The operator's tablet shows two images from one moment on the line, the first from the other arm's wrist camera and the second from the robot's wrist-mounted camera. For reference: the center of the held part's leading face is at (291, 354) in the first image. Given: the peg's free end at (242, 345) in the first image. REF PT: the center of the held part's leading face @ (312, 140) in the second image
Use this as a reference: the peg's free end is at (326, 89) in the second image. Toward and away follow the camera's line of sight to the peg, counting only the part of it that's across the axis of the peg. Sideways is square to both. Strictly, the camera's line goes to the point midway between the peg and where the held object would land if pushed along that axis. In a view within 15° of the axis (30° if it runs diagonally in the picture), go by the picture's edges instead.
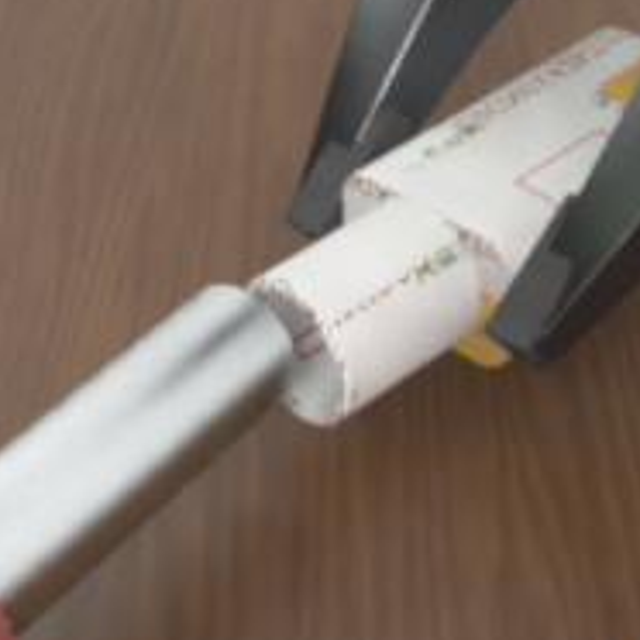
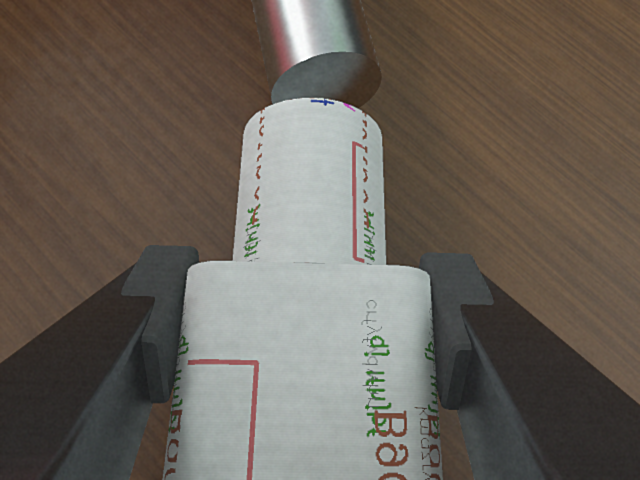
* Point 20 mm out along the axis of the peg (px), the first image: (328, 272)
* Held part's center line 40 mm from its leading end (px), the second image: (305, 399)
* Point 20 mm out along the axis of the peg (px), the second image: (354, 204)
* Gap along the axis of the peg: 6.2 mm
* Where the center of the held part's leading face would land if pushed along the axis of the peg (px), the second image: (305, 107)
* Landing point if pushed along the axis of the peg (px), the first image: (264, 378)
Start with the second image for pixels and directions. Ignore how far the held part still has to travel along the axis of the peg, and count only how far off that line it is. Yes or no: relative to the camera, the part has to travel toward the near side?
Yes
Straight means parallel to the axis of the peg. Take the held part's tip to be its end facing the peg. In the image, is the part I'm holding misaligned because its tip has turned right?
Yes
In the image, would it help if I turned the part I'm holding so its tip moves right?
No
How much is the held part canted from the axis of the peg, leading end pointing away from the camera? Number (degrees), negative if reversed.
+5.3
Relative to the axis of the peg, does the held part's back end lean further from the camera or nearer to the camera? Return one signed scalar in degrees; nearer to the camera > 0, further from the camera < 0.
+5.3
